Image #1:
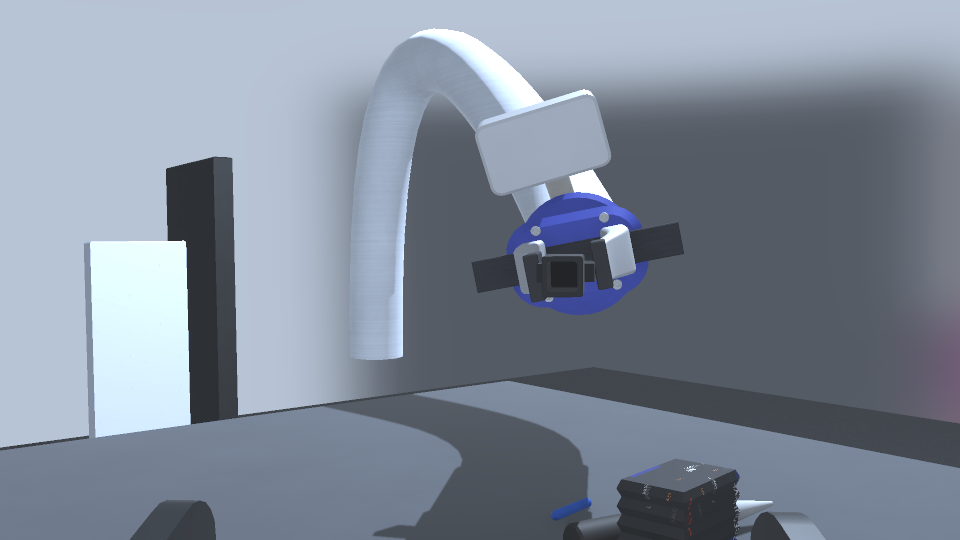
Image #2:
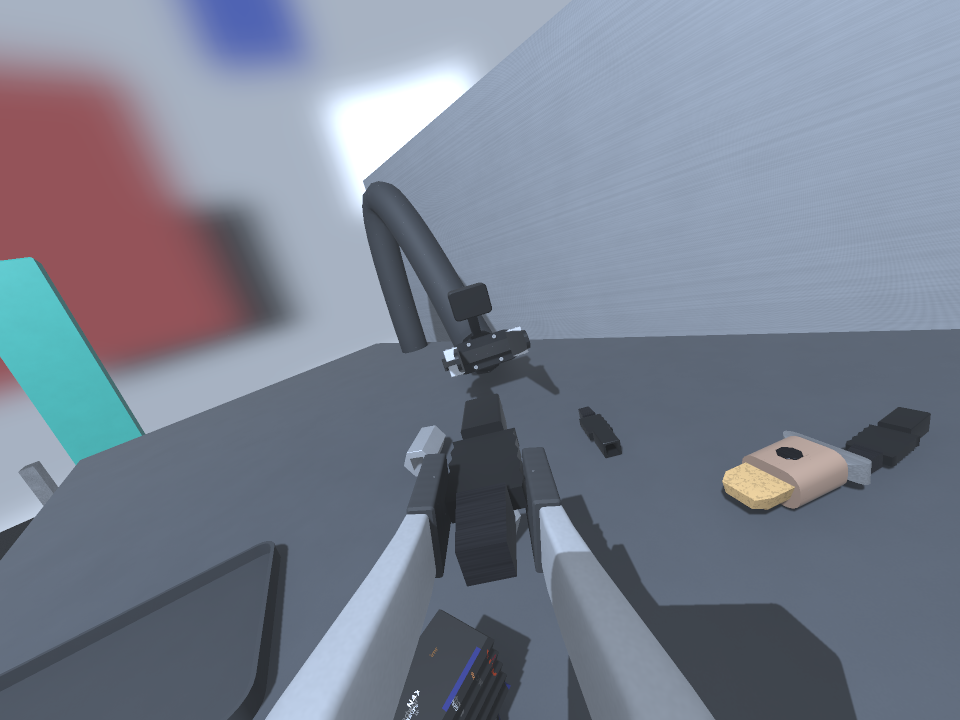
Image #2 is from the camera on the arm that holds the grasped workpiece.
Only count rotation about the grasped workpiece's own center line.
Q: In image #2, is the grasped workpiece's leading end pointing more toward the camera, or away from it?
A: Away

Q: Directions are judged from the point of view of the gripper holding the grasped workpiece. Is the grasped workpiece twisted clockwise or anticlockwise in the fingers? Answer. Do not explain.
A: Anticlockwise

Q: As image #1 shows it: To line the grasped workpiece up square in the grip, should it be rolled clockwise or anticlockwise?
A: Anticlockwise

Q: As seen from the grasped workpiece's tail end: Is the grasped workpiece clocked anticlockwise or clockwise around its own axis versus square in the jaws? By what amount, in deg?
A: 10.4° anticlockwise
